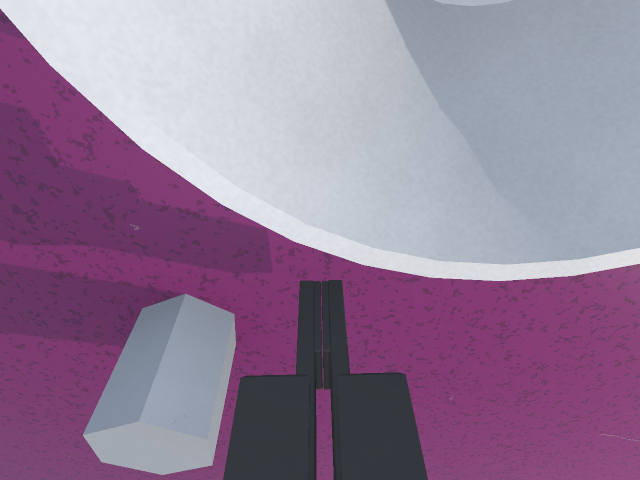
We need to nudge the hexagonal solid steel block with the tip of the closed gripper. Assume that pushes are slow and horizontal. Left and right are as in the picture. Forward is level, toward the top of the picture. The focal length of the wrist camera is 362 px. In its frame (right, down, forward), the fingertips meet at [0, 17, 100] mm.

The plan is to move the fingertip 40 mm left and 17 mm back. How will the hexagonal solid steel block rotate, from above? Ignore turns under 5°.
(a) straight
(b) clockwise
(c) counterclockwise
c

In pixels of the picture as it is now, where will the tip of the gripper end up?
[189, 338]
